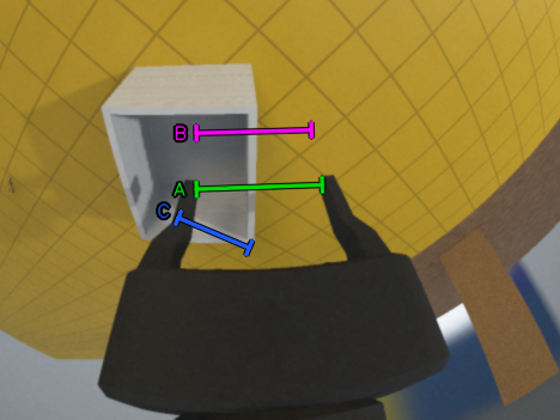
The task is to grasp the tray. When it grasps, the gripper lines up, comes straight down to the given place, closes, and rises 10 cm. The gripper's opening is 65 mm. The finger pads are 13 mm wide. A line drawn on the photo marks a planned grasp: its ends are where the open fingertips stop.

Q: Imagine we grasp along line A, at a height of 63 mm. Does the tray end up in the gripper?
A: No
